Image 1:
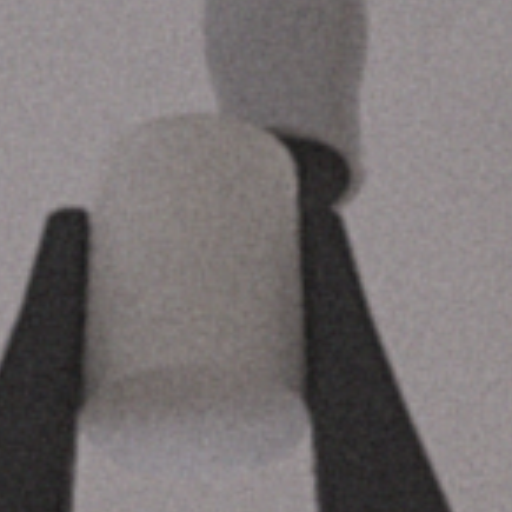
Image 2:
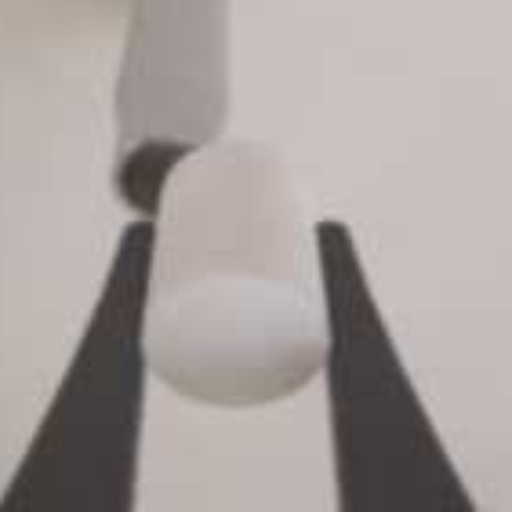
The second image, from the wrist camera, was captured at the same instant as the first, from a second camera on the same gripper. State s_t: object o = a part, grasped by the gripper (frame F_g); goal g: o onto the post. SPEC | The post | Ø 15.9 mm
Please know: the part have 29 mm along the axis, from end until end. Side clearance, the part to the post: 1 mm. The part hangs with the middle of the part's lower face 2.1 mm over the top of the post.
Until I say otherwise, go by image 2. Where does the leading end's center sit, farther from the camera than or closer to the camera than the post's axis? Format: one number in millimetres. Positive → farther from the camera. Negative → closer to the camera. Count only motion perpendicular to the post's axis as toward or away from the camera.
1.8
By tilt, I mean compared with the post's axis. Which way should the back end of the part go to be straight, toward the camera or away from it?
Away from the camera, by 4°.
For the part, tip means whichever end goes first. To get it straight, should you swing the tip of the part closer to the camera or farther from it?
closer
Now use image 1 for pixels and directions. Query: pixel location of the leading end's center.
(194, 177)
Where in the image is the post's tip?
(290, 178)
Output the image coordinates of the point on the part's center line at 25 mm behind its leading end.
(194, 384)
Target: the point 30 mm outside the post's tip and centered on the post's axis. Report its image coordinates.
(299, 416)
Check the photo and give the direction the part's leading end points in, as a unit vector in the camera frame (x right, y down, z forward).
[0.00, -0.76, 0.65]
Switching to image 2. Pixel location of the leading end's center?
(236, 203)
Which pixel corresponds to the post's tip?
(163, 182)
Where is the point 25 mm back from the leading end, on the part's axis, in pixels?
(236, 321)
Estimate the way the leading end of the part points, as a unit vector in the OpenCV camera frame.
[0.00, -0.39, 0.92]
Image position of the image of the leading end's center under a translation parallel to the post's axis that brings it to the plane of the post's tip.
(235, 194)
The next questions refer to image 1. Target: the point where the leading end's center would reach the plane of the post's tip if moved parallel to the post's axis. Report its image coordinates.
(194, 162)
